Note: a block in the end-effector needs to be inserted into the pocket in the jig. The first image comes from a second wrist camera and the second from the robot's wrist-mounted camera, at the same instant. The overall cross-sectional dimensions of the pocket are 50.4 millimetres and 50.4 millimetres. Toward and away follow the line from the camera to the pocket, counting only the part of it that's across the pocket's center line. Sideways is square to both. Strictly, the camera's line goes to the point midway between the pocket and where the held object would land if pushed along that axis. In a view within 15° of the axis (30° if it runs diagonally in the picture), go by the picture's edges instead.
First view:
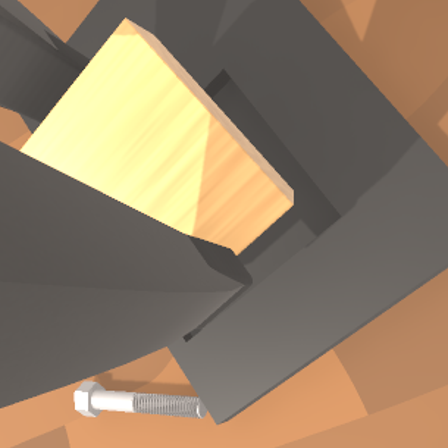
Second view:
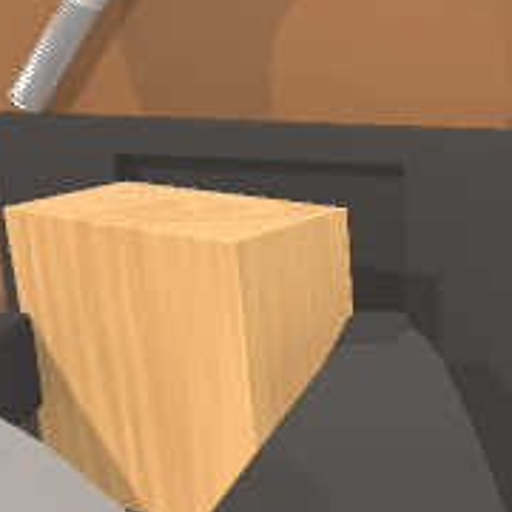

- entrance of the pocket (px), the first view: (204, 209)
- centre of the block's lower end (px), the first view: (155, 187)
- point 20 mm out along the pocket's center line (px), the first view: (167, 194)
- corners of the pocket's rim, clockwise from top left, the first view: (223, 68), (341, 216), (186, 342), (96, 203)
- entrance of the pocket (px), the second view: (265, 301)
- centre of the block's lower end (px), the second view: (243, 331)
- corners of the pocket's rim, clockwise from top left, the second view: (113, 153), (404, 164), (406, 438), (139, 424)
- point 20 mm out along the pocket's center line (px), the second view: (230, 335)
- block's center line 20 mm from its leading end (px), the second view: (148, 370)
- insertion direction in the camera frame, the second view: [0.07, -0.33, 0.94]
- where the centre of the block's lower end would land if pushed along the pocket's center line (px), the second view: (279, 295)
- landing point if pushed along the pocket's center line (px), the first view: (196, 204)
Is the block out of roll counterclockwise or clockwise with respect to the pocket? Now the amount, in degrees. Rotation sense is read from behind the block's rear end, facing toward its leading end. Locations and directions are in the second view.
counterclockwise, 2 deg
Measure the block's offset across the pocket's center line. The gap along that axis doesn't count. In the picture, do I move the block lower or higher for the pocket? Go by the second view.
Move it lower in the picture.
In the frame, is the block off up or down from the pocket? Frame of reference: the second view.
up
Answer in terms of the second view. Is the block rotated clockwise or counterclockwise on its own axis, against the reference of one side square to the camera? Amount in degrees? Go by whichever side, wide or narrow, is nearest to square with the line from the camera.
clockwise, 25 deg
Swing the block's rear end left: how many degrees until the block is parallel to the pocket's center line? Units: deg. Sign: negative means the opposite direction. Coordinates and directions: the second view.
-25
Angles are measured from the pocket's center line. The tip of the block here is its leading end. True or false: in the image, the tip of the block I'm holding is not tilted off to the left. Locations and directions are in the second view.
True
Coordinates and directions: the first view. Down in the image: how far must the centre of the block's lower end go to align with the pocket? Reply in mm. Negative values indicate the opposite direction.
0.3
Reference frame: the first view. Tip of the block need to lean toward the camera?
Yes
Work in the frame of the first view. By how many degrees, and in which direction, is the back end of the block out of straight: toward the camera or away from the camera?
23°, toward the camera
